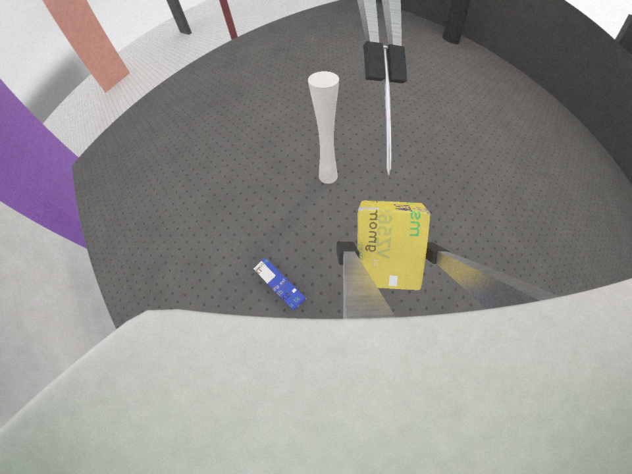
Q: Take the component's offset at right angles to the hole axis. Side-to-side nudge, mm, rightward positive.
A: 3 mm
